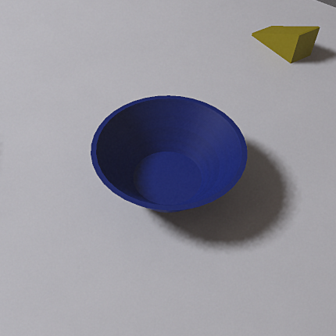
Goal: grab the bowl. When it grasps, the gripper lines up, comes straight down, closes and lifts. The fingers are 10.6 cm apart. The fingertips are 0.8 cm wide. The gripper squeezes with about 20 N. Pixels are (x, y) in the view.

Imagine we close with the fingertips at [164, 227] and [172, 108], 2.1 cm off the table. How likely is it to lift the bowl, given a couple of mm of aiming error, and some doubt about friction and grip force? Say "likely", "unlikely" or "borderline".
likely
